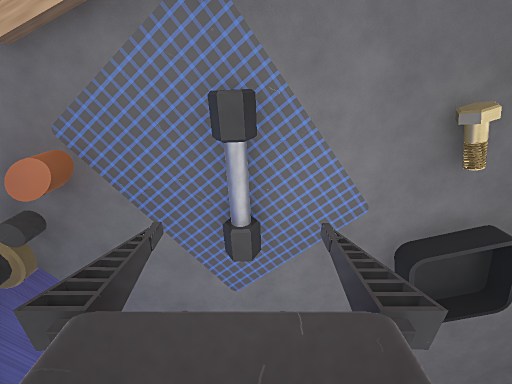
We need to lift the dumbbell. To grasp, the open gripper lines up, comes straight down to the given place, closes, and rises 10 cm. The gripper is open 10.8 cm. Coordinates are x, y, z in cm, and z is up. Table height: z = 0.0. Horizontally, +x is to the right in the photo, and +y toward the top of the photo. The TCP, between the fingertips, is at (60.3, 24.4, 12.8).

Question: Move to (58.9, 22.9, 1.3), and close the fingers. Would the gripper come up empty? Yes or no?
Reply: No
